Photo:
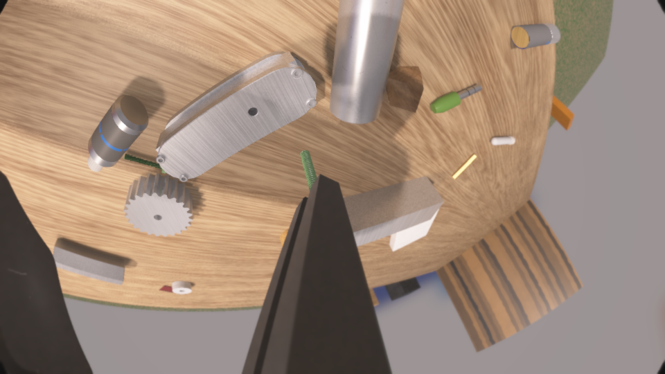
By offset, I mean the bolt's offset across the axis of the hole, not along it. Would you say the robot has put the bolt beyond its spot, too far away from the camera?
Yes
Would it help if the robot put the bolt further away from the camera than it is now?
No
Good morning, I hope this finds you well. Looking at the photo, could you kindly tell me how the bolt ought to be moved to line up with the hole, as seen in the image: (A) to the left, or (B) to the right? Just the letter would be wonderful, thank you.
A
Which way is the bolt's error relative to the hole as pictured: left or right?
Right
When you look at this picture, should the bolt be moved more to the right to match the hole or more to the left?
left
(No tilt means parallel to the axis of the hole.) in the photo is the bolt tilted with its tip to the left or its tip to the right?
right
